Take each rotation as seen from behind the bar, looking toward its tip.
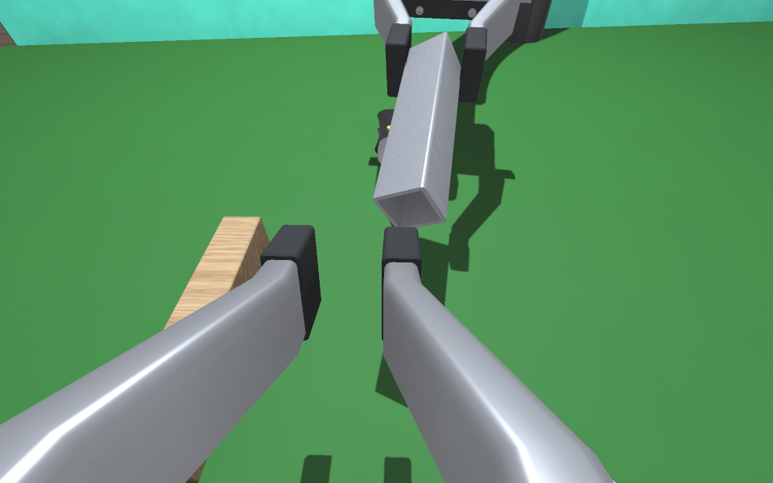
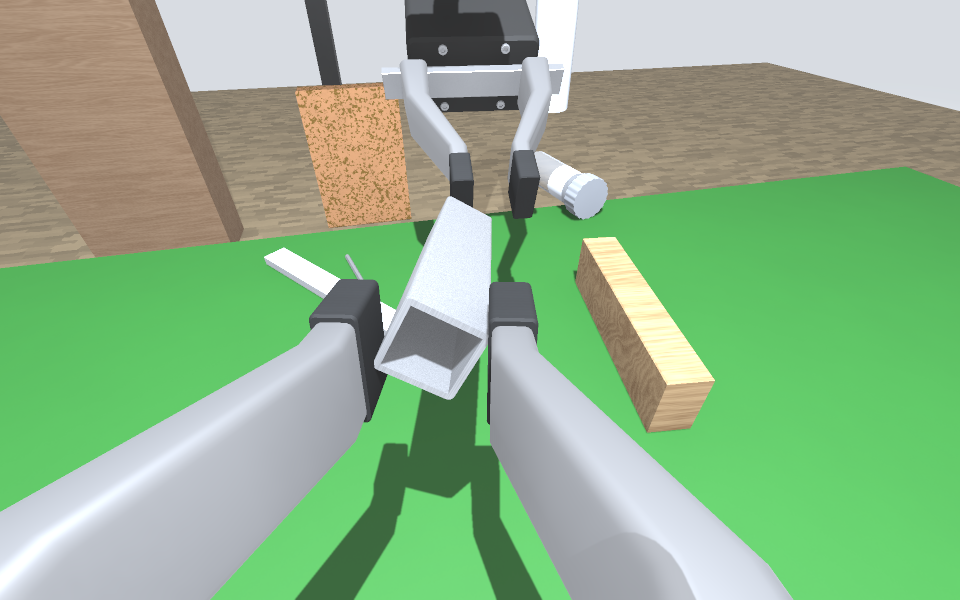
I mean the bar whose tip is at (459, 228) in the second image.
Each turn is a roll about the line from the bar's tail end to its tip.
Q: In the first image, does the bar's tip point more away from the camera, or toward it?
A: toward

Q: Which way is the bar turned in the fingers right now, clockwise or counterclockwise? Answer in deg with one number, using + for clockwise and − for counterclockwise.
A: 27.5

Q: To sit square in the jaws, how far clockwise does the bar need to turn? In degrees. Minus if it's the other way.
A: -27.5

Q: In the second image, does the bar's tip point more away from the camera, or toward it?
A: away
